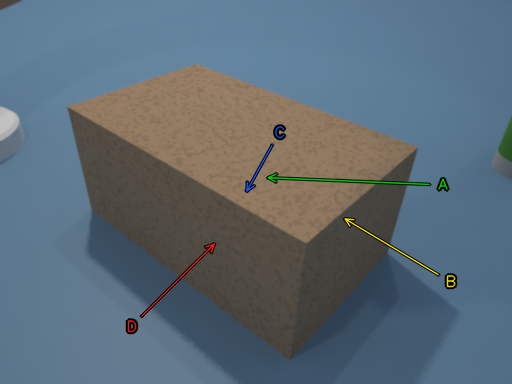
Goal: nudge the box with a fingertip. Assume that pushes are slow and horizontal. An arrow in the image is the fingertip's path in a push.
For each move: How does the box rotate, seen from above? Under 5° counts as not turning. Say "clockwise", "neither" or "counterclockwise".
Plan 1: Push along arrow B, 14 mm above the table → counterclockwise
